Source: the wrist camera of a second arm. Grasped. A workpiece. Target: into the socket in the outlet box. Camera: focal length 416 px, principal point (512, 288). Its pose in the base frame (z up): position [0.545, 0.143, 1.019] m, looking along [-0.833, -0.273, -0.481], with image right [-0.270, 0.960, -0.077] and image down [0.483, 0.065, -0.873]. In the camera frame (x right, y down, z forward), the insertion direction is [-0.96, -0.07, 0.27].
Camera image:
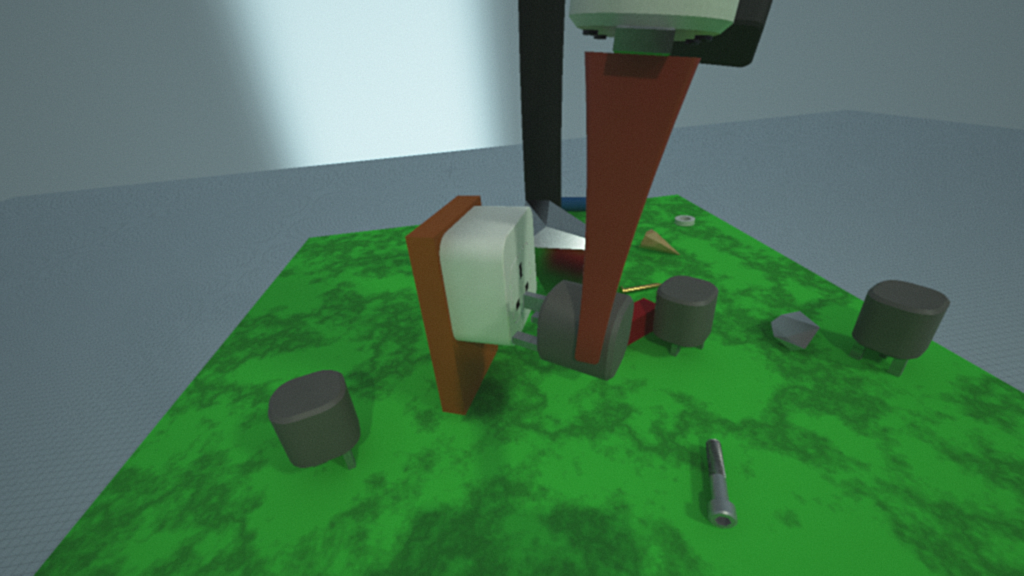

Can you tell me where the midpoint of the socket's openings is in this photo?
(521, 281)
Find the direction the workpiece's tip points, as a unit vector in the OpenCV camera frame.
[-0.88, -0.23, 0.42]
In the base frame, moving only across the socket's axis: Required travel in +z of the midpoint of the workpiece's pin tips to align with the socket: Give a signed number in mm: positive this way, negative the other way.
-0.6
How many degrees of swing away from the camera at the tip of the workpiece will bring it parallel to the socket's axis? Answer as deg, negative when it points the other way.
-9.4
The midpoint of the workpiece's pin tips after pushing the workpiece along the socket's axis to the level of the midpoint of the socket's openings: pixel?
(506, 309)
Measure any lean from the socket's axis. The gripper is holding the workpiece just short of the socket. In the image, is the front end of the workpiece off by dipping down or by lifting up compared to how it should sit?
up
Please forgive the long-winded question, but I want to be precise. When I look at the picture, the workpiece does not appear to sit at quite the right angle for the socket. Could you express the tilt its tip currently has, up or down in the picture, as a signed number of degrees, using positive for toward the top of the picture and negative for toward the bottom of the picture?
+9.8°
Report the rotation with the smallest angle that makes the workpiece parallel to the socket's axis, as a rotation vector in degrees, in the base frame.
[4, 0, 13]
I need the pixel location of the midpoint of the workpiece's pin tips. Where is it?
(524, 311)
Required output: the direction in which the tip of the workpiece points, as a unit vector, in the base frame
[-0.22, -0.97, 0.06]
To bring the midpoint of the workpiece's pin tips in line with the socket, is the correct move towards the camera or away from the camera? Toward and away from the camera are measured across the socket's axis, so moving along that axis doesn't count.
Away
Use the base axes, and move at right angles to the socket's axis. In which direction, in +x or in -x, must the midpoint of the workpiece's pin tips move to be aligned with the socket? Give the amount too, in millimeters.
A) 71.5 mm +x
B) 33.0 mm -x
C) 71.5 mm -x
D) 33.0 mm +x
B
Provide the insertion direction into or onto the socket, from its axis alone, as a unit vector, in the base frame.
[0.00, -1.00, 0.00]
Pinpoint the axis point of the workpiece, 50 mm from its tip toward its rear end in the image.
(617, 337)
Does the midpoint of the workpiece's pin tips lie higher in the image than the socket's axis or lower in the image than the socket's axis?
Lower
